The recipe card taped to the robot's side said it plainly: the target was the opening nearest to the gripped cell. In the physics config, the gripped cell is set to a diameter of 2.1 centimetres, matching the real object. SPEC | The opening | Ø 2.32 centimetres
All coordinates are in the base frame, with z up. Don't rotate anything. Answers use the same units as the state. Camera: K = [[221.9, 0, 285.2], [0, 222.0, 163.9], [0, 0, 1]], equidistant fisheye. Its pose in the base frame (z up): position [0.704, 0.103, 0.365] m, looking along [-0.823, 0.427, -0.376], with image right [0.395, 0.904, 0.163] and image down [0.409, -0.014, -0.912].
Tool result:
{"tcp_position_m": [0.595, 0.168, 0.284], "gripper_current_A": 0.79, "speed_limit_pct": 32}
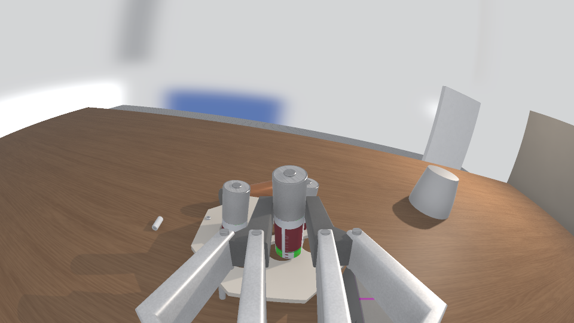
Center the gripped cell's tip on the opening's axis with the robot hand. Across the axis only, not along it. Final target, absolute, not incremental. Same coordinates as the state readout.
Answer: [0.592, 0.163, 0.284]
